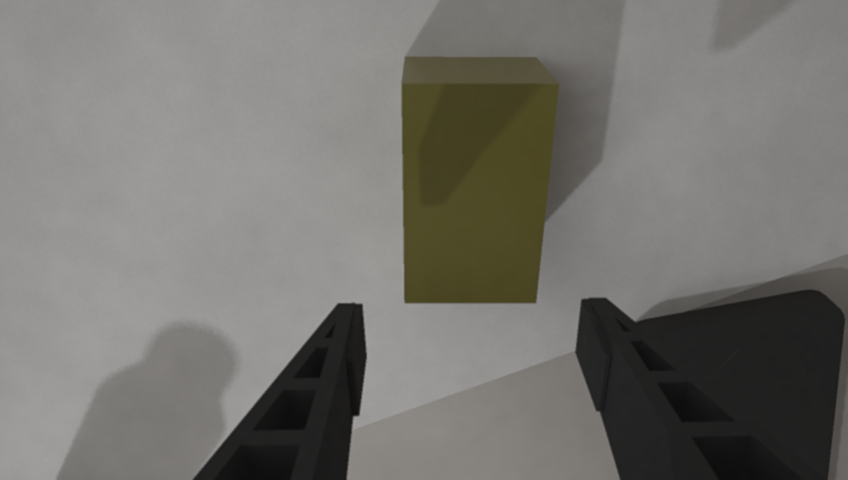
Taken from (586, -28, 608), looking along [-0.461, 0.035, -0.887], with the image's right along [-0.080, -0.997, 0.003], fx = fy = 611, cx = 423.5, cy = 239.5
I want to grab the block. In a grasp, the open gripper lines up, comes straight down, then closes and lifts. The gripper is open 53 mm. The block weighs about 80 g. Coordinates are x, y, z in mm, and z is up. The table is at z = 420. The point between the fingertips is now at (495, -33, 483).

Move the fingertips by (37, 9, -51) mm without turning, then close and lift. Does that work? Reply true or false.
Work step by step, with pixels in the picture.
Open fingertips: (333, 129) and (512, 125)
Their height above the table: 13 mm
Way in: a finger hits the block at (530, 119).
Answer: false

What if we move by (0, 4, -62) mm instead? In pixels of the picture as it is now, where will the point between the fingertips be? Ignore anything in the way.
(445, 220)

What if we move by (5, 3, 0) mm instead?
(457, 314)
